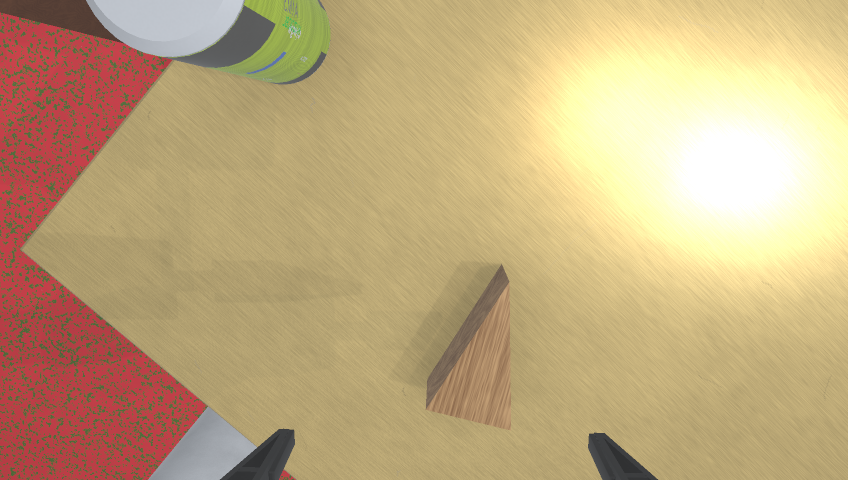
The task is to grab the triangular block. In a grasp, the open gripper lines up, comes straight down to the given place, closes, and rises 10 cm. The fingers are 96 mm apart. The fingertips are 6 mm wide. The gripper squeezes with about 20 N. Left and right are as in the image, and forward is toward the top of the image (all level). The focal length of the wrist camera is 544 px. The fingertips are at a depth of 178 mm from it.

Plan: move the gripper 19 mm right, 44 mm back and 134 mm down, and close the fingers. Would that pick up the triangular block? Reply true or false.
true

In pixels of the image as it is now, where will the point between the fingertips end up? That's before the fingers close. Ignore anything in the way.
(473, 376)

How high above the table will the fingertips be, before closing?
12 mm

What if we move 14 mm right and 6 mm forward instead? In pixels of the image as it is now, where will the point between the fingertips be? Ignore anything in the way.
(483, 421)

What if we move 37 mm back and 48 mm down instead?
(439, 452)
